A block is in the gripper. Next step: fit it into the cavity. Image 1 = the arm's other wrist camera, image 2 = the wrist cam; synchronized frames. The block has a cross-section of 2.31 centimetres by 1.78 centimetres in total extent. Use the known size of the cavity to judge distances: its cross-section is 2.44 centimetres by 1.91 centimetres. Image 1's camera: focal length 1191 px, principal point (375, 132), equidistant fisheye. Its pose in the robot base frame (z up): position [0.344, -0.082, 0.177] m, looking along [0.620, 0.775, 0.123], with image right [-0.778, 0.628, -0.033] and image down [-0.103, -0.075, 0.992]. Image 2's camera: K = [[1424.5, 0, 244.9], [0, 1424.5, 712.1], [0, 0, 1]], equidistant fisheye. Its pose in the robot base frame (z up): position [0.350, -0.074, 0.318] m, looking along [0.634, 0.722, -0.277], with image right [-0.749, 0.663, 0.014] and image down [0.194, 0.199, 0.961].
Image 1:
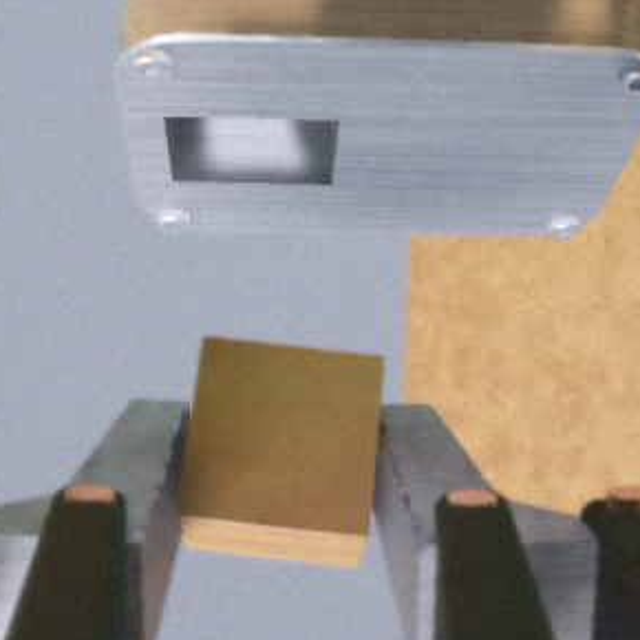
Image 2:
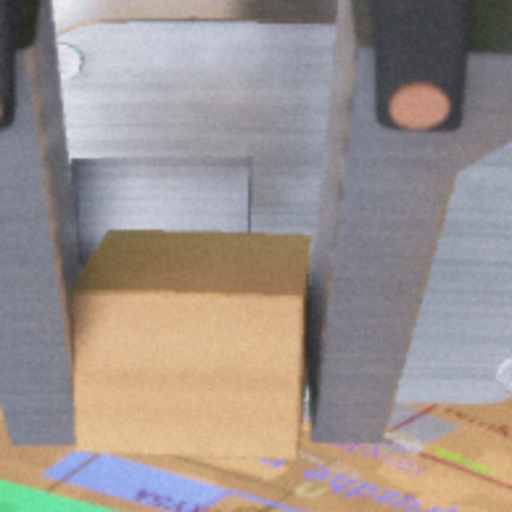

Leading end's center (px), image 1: (293, 369)
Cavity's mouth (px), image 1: (251, 152)
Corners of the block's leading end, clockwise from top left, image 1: (203, 334), (385, 354), (374, 401), (210, 382)
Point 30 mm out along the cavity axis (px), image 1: (245, 347)
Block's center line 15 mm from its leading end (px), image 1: (280, 477)
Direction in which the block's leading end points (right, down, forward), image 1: [0.08, -0.84, 0.54]
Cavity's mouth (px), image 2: (161, 223)
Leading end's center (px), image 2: (209, 304)
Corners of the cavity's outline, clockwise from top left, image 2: (70, 158), (252, 157), (249, 288), (74, 289)
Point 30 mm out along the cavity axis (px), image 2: (155, 295)
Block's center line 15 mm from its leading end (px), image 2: (195, 347)
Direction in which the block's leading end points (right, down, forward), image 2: [0.08, -0.56, 0.82]
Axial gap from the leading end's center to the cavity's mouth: 33.0 mm
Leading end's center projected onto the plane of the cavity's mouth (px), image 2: (207, 223)
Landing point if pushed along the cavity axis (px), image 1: (295, 153)
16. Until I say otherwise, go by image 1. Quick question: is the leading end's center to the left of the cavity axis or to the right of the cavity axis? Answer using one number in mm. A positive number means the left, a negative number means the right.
-6.3
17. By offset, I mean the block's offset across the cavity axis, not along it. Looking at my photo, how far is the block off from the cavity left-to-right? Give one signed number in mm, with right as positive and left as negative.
+6.3 mm
